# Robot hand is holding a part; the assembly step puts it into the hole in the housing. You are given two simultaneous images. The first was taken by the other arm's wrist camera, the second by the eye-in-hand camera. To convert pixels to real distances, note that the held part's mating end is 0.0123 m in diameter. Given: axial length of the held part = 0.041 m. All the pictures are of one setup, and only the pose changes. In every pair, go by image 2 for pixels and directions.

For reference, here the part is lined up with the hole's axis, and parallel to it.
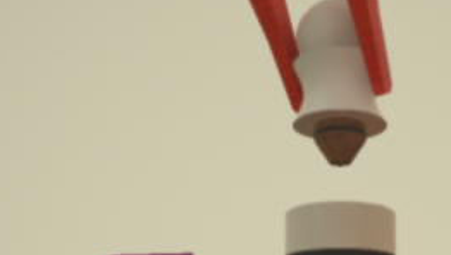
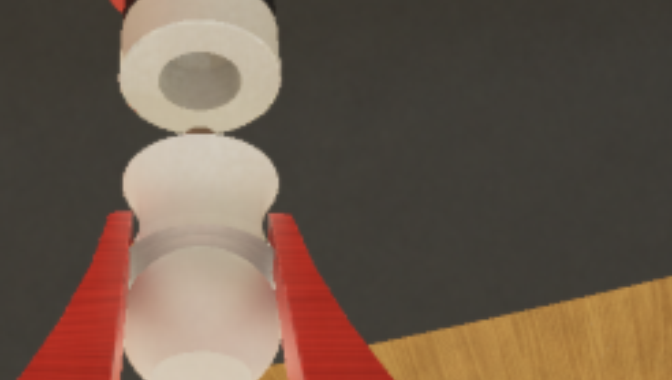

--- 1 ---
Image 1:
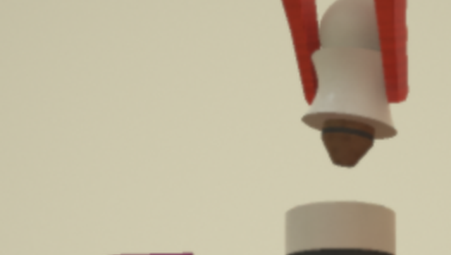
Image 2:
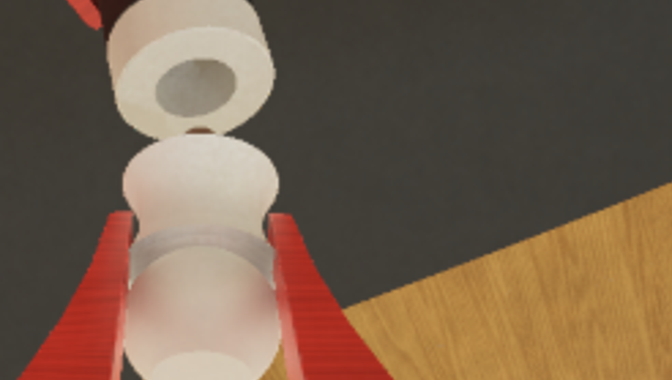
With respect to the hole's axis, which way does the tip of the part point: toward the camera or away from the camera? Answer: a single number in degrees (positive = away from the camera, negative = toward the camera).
+2
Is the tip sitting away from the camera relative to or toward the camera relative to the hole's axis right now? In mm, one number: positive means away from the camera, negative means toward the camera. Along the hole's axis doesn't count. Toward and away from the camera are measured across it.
-1.1
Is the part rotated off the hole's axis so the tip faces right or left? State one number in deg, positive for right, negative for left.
+10
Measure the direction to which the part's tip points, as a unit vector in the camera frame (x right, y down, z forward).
[0.01, -0.78, 0.63]

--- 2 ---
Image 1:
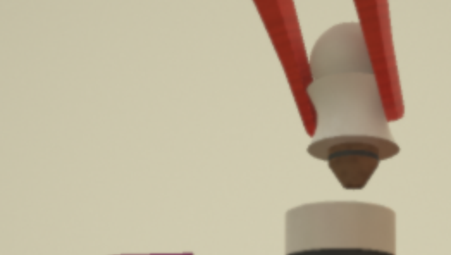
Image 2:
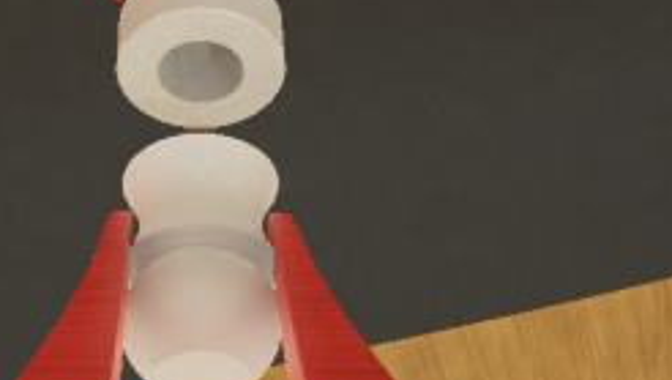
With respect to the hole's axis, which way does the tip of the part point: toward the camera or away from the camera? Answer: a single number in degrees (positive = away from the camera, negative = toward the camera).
0
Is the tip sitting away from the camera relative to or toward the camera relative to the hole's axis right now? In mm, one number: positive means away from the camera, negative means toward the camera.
+6.2
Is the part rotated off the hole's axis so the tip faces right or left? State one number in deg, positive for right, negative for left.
0
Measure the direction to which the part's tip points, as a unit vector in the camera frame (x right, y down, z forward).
[0.01, -0.78, 0.63]

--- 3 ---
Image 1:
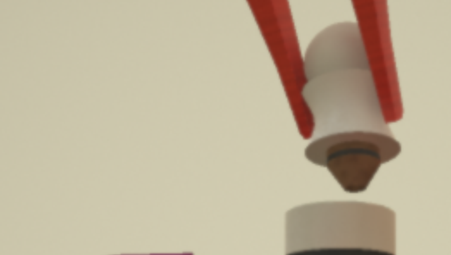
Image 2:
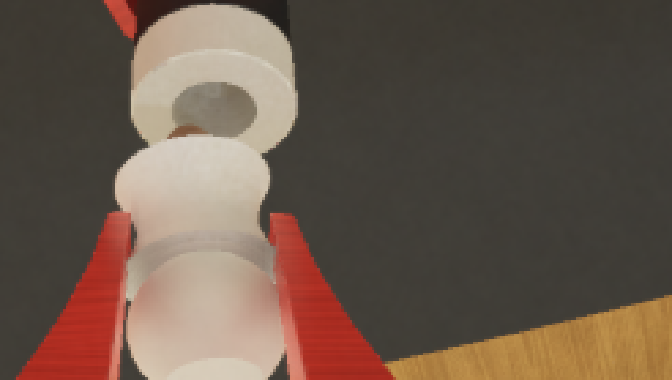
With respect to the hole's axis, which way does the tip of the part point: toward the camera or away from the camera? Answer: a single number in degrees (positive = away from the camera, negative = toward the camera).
-3
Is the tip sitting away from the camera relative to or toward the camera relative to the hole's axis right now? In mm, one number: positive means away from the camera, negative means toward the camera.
-0.3
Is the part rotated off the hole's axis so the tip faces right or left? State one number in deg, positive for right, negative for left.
-5
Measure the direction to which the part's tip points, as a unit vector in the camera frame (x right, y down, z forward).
[-0.08, -0.80, 0.59]
